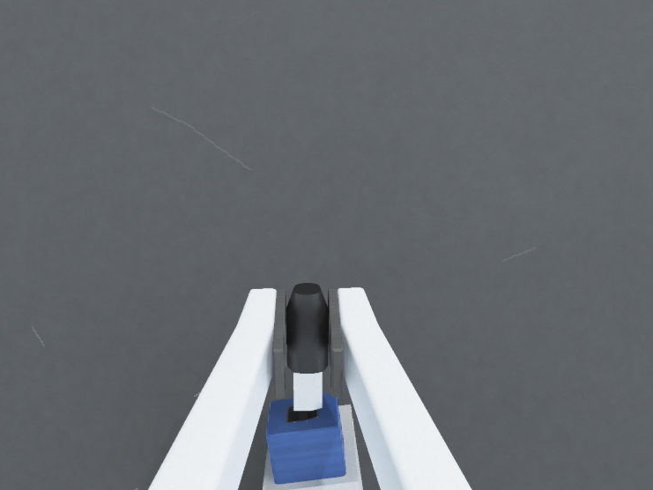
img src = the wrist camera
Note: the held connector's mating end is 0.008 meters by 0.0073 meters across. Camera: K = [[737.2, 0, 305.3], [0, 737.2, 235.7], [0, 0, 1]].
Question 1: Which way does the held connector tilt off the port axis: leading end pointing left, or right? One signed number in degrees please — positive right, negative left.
-7

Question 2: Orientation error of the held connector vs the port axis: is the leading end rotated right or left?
Left

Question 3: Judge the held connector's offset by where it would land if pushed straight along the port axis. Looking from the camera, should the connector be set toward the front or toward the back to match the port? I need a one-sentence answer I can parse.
It should be set toward the back.

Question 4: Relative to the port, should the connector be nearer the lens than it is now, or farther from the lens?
Farther

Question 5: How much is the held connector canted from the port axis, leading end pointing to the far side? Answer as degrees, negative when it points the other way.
10

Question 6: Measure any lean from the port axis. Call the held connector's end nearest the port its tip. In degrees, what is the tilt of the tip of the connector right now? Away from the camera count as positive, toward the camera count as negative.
+10°

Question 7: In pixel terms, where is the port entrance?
(302, 412)

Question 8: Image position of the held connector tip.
(308, 402)

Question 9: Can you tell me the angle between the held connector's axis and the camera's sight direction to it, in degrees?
54

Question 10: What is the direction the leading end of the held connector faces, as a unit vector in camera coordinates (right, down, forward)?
[0.01, 0.92, 0.39]

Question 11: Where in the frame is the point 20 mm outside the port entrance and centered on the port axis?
(291, 344)

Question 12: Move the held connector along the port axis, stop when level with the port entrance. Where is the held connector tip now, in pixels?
(310, 417)

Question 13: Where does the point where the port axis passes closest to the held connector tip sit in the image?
(300, 397)
